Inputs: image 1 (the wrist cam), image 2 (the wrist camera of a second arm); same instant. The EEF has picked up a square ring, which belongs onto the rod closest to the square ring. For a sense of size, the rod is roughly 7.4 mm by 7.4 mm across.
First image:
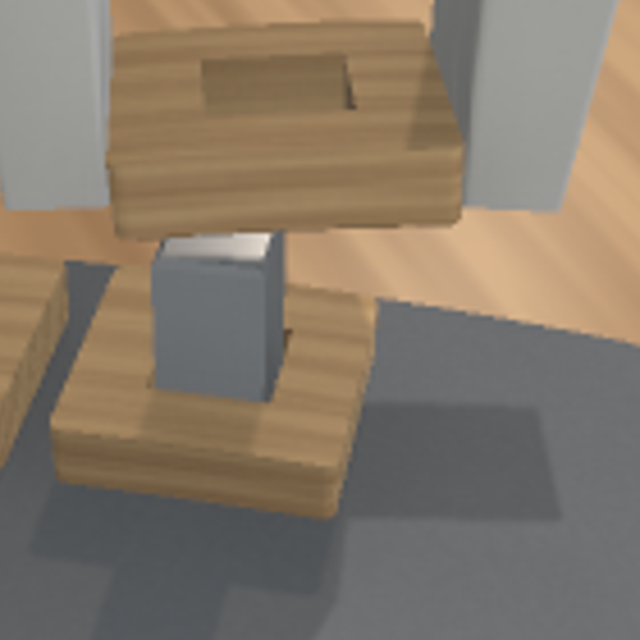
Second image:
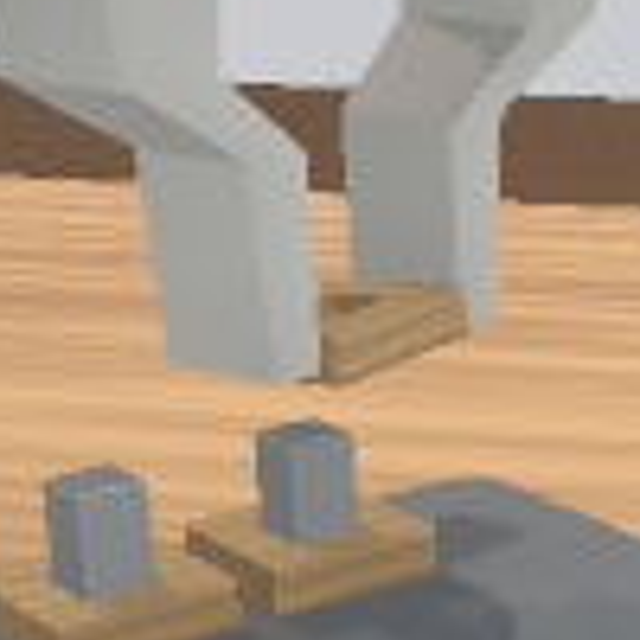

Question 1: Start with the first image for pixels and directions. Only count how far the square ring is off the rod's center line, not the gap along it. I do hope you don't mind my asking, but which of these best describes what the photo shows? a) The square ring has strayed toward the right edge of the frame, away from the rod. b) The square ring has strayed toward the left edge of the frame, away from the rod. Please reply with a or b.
a
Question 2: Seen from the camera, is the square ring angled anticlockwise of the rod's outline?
Yes
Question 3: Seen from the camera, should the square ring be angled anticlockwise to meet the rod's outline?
No
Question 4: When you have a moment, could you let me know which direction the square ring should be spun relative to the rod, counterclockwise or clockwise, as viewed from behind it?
Clockwise
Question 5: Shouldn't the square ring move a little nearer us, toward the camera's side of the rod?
No
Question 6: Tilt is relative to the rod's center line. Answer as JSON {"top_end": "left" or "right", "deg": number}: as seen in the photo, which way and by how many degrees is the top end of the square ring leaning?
{"top_end": "left", "deg": 4}
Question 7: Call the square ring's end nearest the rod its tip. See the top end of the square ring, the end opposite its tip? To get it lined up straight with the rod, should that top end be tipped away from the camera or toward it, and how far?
Toward the camera, 5 degrees.
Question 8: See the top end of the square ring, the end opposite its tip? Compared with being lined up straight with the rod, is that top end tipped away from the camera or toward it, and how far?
Away from the camera, 5 degrees.
